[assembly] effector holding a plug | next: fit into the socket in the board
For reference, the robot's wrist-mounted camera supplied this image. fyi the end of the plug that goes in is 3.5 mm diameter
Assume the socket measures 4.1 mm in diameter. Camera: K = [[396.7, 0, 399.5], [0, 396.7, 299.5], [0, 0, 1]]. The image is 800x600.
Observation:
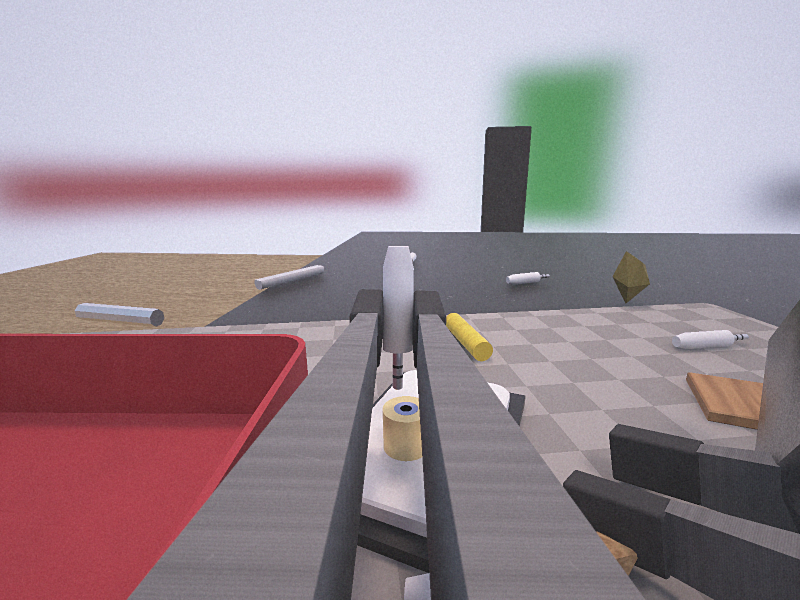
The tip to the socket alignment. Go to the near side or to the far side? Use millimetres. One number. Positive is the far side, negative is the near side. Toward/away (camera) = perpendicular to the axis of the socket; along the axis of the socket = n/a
-1.9
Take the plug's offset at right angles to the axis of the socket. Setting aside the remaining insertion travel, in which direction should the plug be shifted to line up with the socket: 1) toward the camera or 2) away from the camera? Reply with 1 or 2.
1
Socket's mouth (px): (406, 408)
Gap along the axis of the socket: 6.5 mm
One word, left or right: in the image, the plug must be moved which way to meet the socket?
right
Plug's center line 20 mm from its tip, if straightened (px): (397, 334)
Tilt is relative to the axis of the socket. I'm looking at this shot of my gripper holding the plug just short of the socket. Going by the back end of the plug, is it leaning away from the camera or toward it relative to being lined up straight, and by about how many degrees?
Away from the camera, 8°
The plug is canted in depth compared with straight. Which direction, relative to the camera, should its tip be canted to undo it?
Away from the camera
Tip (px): (397, 388)
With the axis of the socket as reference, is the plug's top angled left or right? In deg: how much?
1° right
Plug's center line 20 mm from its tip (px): (398, 331)
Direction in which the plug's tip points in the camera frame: [0.00, 0.99, 0.16]
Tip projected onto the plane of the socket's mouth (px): (398, 405)
